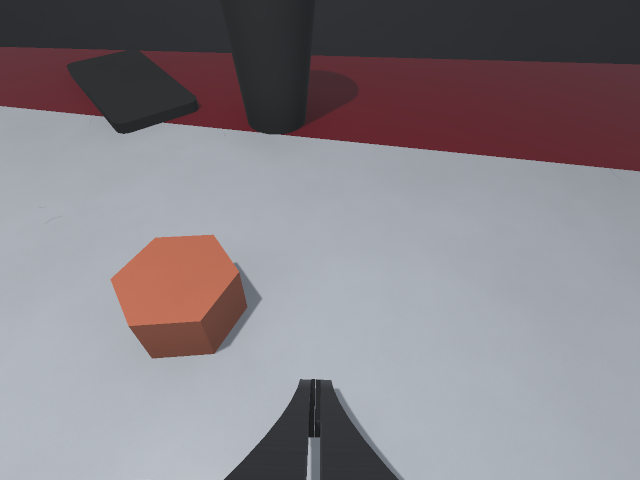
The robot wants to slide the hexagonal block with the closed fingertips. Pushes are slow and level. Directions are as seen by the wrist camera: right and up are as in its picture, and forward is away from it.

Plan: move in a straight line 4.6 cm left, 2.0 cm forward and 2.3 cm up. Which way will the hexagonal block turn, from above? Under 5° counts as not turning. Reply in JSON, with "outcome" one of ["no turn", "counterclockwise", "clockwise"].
{"outcome": "no turn"}

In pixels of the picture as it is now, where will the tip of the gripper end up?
(211, 315)

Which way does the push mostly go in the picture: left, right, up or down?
left

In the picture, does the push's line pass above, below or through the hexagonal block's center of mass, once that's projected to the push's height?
Through it
